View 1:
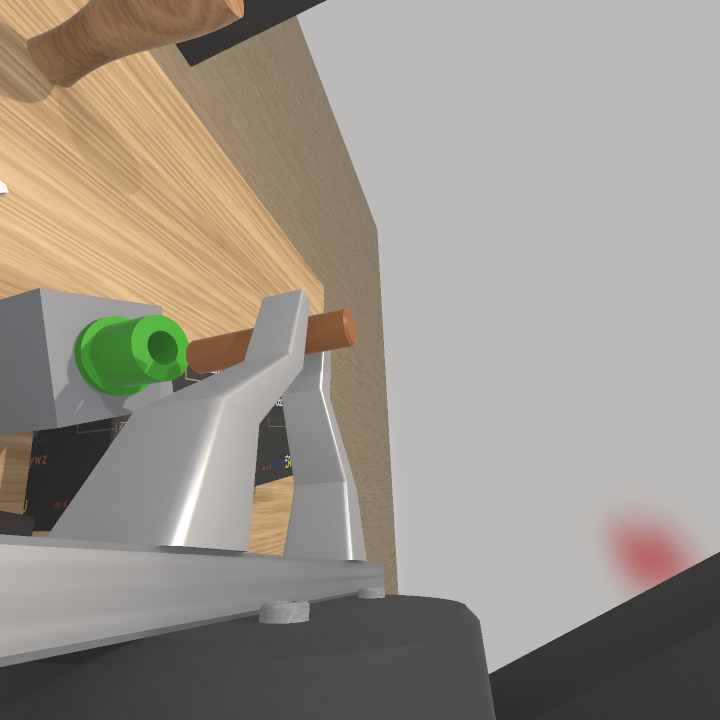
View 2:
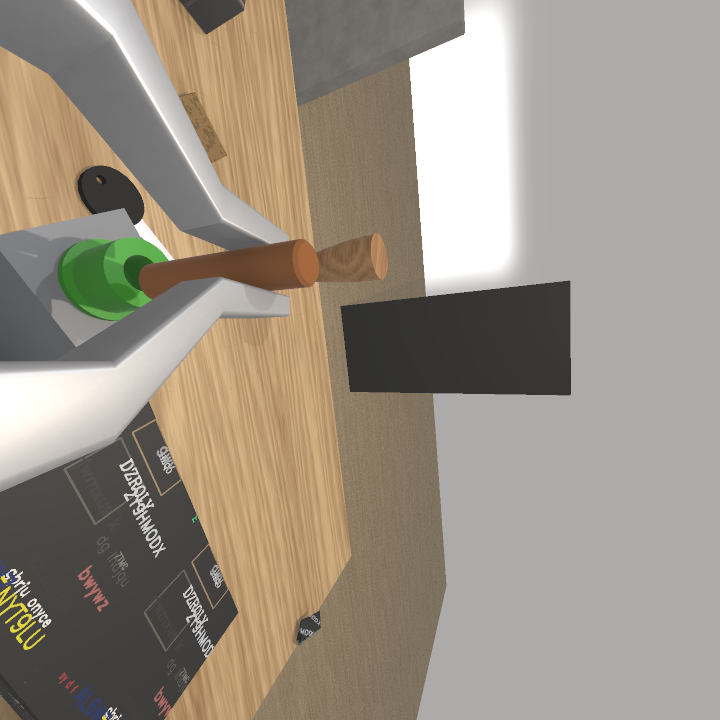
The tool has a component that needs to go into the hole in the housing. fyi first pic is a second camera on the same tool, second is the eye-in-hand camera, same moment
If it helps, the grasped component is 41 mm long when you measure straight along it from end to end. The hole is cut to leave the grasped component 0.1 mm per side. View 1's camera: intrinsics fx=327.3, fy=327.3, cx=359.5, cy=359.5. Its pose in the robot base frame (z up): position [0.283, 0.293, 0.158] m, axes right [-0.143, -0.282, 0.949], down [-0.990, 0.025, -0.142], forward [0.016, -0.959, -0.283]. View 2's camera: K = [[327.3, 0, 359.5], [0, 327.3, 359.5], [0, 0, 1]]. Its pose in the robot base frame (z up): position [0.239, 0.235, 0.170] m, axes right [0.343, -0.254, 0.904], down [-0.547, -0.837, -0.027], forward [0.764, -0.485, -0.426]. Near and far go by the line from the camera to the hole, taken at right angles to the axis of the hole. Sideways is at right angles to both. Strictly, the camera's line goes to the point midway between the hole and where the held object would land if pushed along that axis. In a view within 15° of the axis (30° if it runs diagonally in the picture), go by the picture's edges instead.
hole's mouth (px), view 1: [163, 347]
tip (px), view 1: [196, 357]
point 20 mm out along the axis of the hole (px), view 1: [229, 335]
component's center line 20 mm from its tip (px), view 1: [266, 343]
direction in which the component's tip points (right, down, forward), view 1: [-0.96, 0.16, 0.24]
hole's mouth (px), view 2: [142, 273]
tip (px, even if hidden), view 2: [155, 283]
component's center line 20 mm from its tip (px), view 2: [220, 274]
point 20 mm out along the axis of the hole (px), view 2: [198, 260]
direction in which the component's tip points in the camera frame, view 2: [-0.92, 0.00, 0.39]
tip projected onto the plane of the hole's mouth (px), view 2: [134, 287]
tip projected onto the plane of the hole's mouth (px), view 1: [172, 361]
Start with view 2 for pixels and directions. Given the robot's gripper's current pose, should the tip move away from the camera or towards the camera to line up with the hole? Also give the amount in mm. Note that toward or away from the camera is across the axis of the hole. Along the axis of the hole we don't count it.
3.3 mm away
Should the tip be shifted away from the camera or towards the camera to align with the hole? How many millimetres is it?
3.3 mm away
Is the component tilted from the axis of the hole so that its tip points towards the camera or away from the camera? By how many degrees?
2° towards
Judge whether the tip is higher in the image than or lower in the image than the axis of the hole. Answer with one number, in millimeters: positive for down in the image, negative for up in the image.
2.7
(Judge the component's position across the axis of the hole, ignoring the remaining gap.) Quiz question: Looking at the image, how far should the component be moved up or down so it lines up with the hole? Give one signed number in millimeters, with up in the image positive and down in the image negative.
+2.7 mm
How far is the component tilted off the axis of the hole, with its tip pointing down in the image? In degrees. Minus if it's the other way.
-3
